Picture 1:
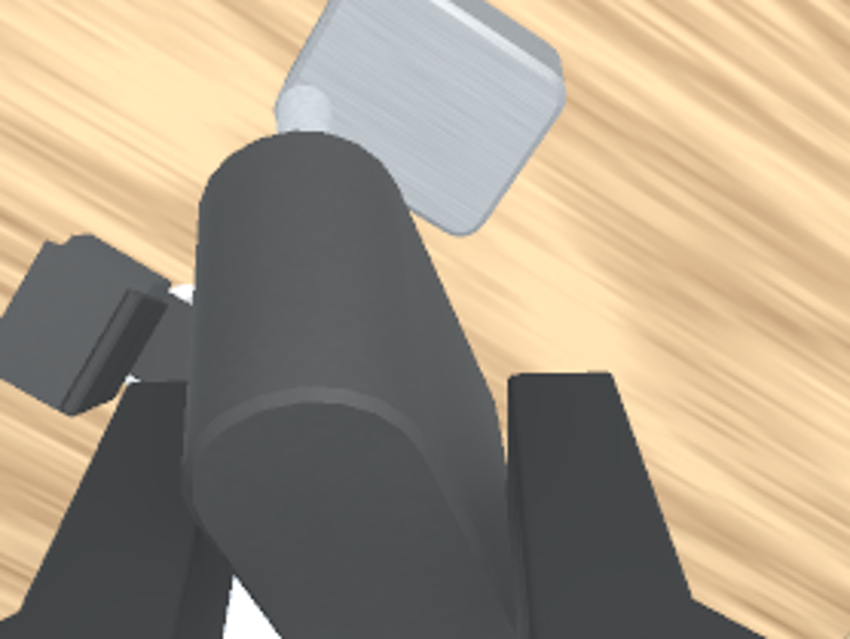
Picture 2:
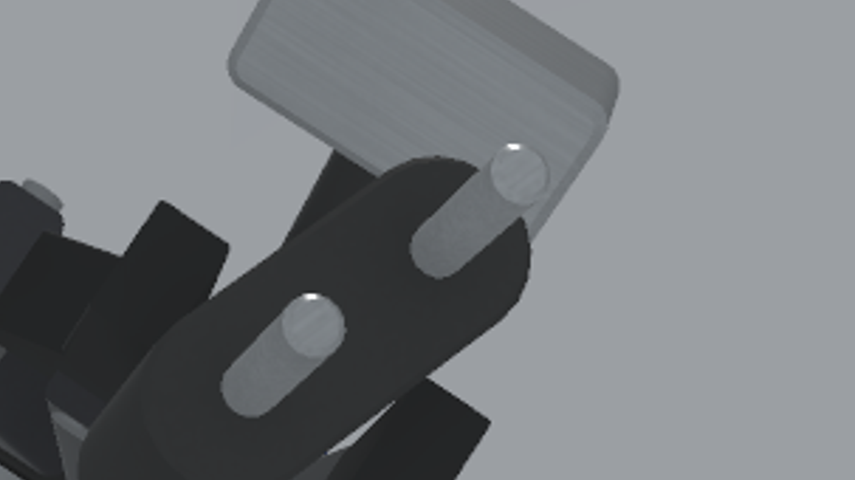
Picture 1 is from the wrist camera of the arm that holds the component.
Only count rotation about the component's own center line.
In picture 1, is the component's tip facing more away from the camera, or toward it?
away

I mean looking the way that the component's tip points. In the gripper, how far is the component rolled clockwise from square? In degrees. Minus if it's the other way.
-19

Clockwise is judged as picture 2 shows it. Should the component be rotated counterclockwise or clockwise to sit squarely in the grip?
counterclockwise

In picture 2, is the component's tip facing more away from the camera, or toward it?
toward

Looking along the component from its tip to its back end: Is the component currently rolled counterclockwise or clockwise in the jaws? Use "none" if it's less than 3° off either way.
clockwise
